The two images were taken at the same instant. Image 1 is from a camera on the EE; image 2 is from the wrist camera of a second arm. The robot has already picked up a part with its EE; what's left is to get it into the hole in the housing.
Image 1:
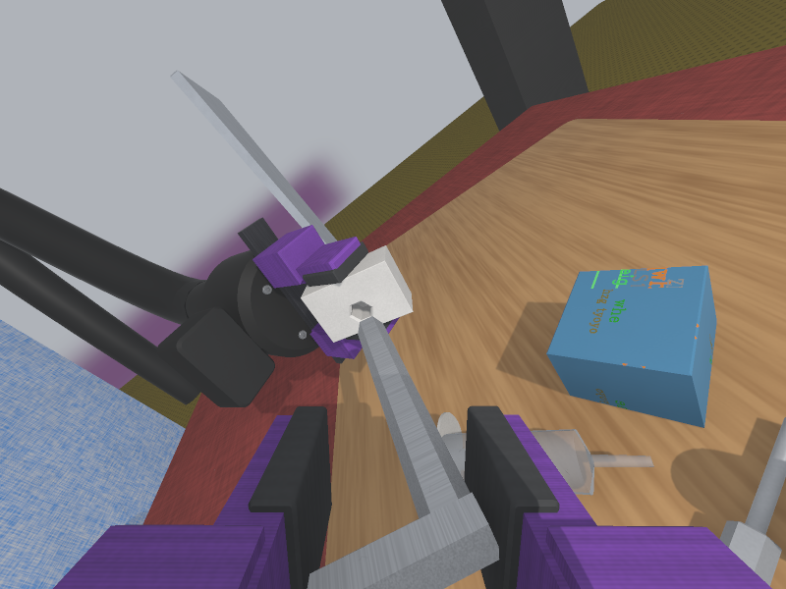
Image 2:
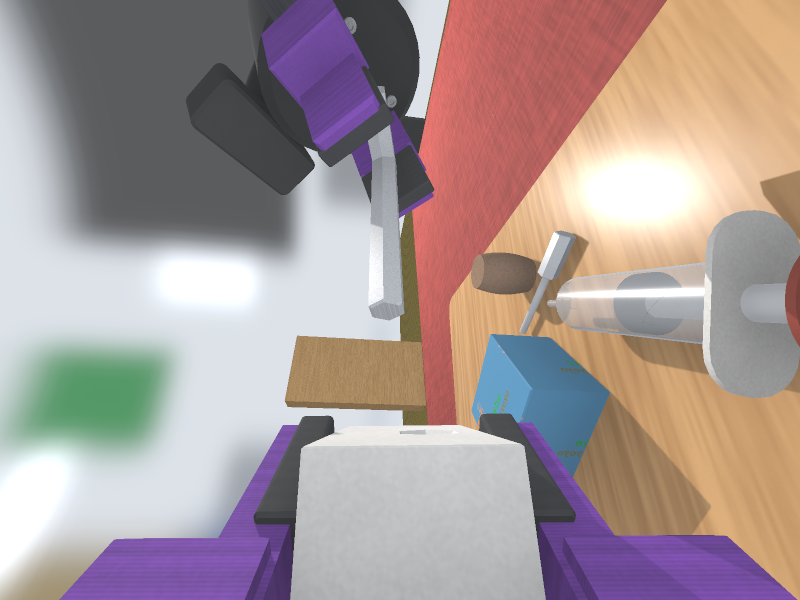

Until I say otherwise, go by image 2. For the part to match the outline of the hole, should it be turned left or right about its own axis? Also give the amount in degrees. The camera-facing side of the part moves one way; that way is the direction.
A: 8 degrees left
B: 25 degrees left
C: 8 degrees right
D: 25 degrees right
C
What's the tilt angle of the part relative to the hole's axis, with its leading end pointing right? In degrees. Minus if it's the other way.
1
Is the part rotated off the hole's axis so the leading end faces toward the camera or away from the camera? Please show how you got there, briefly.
Leading end at [386, 311]
50 mm back along its center line: [384, 193]
If it were straight, that would be at [385, 155]
The difference has a component of 31.9 px away from the camera
At about 2.09 px/mm, that's 31.9 / 2.09 = 15.3 mm
Its tail end leans asin(15.3 / 50) = 18° that way, so its leading end points toward the camera
=> toward
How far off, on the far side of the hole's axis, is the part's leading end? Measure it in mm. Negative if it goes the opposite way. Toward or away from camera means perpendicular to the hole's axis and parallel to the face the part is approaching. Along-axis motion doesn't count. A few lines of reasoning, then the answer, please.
Image 2: leading end at [386, 311], hole at [428, 432]
Image 1: leading end at [369, 327], hole at [361, 312]
Let g be the gap along the axis, d the offset away from image 2's camera, and s the offset to the right in image 2
s ≈ -8.3 mm
In image 2 it looks 28.2 mm out along the axis: 1.0 g + 0.07 d = 28.2
In image 1 it looks 4.2 mm across the axis (right is positive): 0.82 d + 0.58 s = 4.2
Solving: g = 27.4 mm, d = 11.0 mm
=> 11.0
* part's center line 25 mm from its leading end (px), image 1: [386, 367]
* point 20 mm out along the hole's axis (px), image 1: [356, 340]
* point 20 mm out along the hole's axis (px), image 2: [423, 330]
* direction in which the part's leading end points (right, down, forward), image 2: [0.02, 0.80, -0.60]
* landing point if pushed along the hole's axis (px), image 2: [387, 428]
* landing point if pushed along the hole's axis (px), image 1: [374, 289]
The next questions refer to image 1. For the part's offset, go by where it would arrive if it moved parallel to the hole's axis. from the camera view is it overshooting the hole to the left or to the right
to the right
